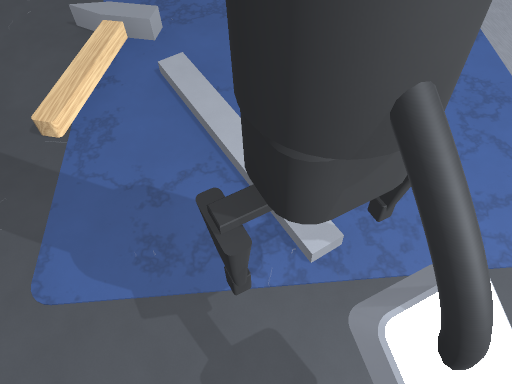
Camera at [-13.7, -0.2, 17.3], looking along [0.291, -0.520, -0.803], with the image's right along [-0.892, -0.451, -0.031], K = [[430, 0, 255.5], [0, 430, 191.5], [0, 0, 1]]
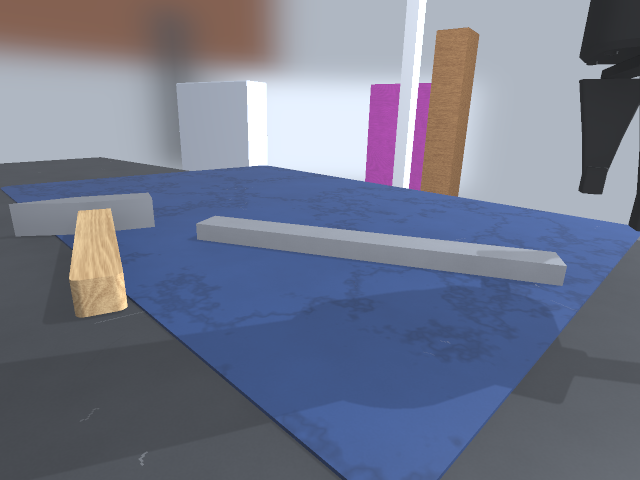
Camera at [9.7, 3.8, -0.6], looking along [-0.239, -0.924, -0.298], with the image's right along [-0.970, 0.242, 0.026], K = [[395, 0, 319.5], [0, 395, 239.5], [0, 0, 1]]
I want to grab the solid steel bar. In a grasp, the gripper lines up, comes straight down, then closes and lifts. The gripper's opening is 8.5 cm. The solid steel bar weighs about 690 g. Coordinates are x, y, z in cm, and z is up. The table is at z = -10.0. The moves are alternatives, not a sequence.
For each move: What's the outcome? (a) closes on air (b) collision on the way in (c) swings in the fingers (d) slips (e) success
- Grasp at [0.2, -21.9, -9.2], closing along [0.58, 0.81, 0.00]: e
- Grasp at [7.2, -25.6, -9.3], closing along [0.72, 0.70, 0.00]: c
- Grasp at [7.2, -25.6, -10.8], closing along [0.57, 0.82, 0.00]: b
